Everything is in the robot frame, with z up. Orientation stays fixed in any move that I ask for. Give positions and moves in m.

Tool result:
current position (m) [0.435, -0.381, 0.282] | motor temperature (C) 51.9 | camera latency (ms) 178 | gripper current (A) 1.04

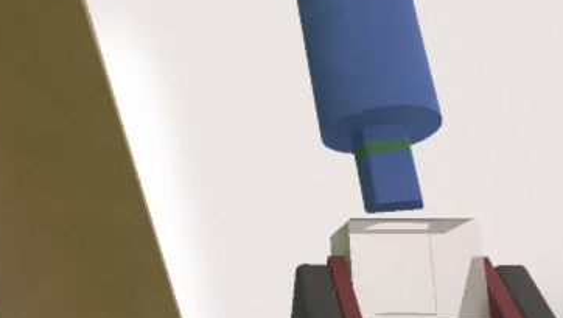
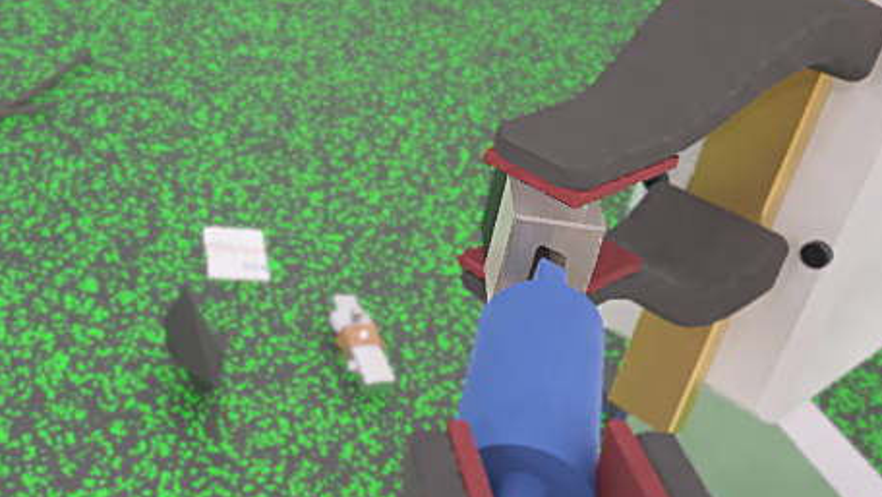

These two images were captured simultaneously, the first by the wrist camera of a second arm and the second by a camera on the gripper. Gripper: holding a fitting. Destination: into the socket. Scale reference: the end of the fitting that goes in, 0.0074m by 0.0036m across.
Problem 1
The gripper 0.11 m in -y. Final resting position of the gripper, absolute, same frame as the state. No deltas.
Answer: [0.435, -0.491, 0.282]
